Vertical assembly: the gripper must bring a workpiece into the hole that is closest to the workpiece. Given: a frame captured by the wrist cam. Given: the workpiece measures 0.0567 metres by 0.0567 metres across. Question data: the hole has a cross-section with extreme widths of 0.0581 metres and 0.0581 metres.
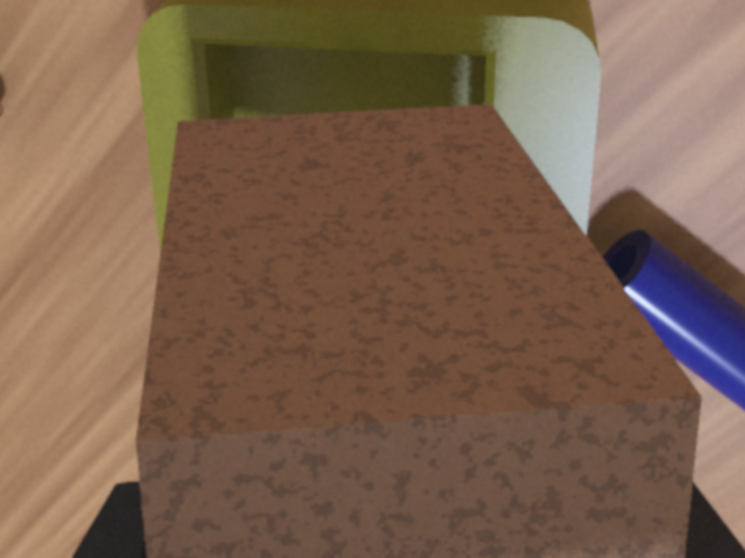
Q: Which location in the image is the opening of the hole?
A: (343, 178)
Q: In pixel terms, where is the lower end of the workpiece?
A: (339, 253)
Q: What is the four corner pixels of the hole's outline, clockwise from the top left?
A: (201, 47), (485, 60), (476, 300), (221, 279)
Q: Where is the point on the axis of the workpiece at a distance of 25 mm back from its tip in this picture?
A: (355, 325)
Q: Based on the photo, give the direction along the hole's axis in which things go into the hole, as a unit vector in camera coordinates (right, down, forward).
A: [0.18, -0.42, 0.89]
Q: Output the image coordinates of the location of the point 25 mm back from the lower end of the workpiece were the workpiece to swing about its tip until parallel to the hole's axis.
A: (314, 338)
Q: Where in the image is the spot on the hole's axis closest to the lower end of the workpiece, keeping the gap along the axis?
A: (319, 252)
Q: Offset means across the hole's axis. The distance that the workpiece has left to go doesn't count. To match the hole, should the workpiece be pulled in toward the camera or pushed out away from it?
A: Pushed out
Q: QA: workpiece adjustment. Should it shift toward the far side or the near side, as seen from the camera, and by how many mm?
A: Far side, 1.2 mm
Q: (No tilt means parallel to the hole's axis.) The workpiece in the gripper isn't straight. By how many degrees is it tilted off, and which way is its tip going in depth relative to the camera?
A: 10°, tip away from the camera
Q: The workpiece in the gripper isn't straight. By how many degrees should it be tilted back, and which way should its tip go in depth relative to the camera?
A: 10°, tip toward the camera
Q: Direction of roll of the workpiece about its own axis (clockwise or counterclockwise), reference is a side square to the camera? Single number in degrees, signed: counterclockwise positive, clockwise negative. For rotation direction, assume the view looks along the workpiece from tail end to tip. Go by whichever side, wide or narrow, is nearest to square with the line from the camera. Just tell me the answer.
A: -10
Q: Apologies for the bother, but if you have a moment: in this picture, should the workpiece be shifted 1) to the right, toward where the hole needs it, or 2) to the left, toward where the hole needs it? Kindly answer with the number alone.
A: 2
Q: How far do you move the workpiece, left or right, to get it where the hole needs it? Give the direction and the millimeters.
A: 3.7 mm left
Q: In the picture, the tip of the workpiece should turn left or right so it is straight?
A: right
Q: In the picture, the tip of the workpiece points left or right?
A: left
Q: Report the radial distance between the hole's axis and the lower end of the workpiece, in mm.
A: 3.9
